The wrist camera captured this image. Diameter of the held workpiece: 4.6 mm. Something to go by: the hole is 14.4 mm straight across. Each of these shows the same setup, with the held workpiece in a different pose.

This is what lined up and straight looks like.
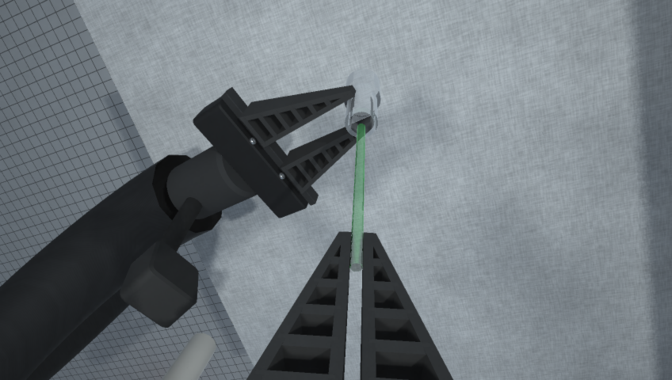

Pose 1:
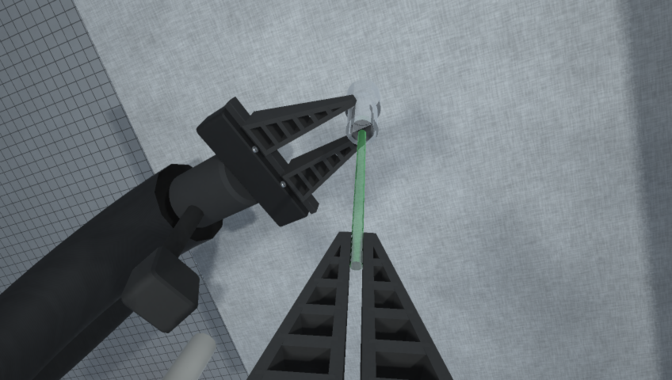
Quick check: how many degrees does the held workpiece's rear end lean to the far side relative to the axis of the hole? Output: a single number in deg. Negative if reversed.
0

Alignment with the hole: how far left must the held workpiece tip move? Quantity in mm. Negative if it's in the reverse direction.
0.1

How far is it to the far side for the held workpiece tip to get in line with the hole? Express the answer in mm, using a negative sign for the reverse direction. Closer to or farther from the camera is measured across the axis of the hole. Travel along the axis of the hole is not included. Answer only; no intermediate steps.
1.5
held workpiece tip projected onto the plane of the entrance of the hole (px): (362, 128)
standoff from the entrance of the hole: 6.8 mm

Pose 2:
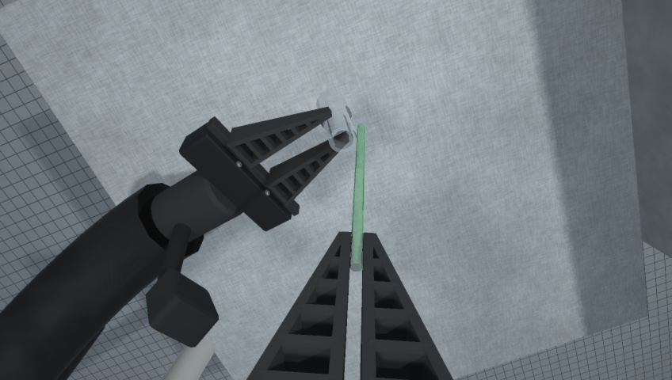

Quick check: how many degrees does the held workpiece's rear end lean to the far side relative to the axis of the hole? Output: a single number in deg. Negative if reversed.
-4

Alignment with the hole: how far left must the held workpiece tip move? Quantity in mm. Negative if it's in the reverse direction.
13.4

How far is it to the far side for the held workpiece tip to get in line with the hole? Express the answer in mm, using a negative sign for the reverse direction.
20.7
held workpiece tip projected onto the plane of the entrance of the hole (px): (352, 106)
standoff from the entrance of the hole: 30.4 mm

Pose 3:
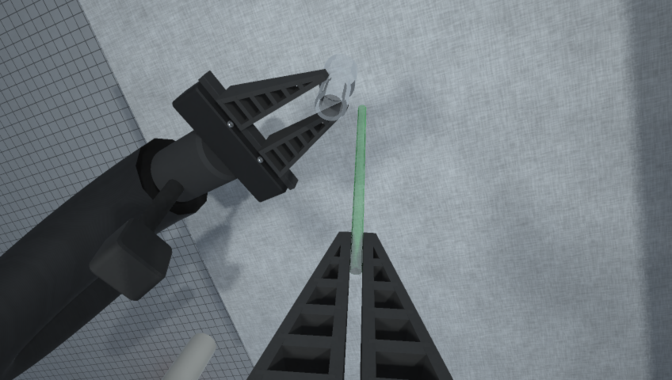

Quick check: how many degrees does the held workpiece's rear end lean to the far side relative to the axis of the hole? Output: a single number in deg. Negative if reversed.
6

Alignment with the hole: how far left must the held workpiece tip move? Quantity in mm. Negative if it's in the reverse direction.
18.2

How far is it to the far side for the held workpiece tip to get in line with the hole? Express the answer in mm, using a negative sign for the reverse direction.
8.0
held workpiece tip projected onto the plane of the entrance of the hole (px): (363, 99)
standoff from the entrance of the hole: 12.5 mm

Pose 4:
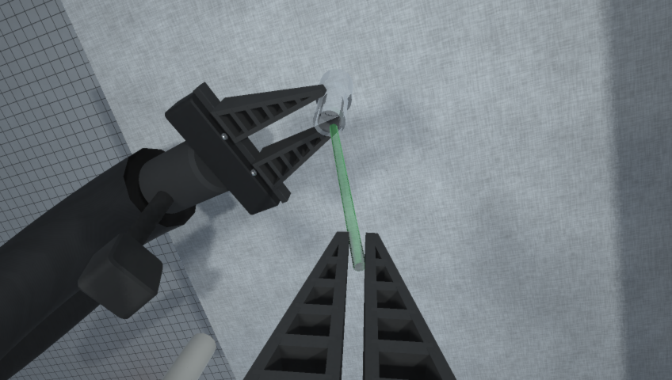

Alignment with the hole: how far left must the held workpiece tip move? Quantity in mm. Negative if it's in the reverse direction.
3.0
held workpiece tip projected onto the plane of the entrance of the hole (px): (334, 121)
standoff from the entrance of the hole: 8.0 mm
